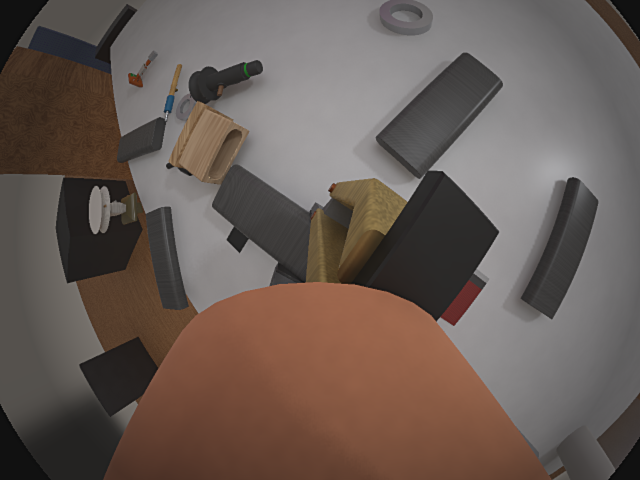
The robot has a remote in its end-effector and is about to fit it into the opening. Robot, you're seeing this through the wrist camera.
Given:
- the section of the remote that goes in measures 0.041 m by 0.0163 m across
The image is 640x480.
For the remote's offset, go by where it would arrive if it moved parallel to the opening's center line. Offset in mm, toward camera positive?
-14.5 mm

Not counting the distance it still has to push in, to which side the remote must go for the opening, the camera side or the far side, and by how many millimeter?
To the camera side, 14.5 mm.

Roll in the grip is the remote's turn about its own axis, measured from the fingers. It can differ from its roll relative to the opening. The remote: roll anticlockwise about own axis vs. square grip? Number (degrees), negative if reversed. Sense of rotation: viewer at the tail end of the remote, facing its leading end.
0

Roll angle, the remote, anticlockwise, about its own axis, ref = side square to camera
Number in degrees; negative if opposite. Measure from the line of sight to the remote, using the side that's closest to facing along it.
16

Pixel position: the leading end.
[226, 187]

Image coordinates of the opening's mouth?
[225, 154]

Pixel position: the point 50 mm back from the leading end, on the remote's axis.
[270, 220]

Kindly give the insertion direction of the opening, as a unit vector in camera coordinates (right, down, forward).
[-0.82, -0.55, 0.15]

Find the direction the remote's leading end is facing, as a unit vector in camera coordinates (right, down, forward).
[-0.81, -0.57, 0.15]

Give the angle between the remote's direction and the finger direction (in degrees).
67 degrees

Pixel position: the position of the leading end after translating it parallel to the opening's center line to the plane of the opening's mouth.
[220, 182]
